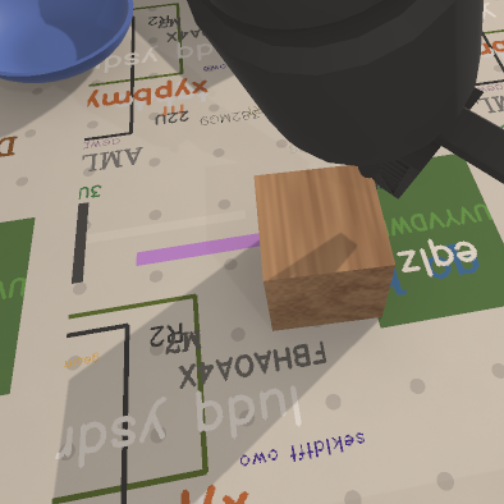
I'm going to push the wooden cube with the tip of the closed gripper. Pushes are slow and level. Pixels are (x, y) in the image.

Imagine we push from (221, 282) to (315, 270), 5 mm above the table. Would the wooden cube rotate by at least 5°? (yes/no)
no
